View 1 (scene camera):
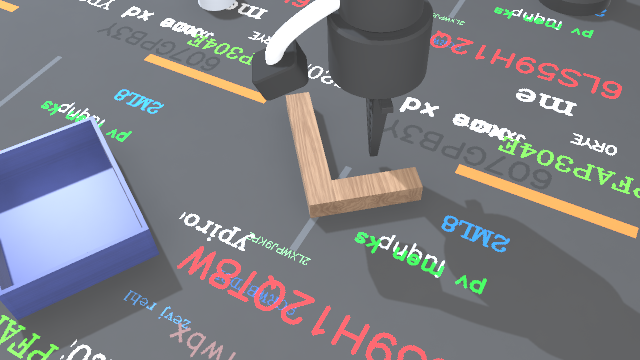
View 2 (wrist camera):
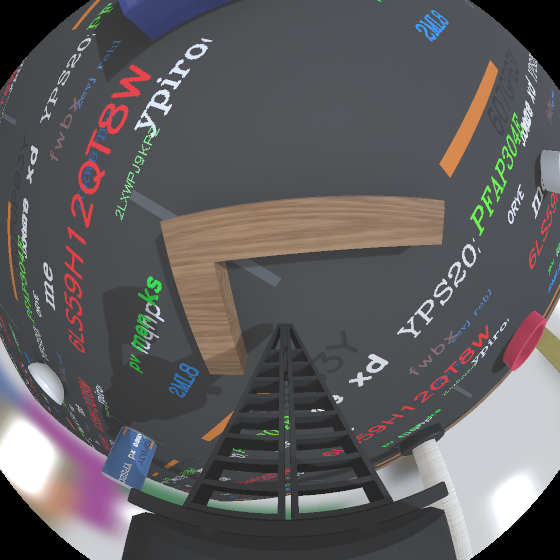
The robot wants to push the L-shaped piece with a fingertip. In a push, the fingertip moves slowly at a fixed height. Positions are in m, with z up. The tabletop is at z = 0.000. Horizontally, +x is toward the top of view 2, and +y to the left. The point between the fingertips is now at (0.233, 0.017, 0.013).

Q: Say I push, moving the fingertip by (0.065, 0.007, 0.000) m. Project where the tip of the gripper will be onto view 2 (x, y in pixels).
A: (271, 212)

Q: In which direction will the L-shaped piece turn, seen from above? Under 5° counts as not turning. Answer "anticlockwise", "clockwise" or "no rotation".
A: no rotation

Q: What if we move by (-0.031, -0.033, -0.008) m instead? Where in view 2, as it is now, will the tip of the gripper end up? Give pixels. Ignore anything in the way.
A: (330, 355)
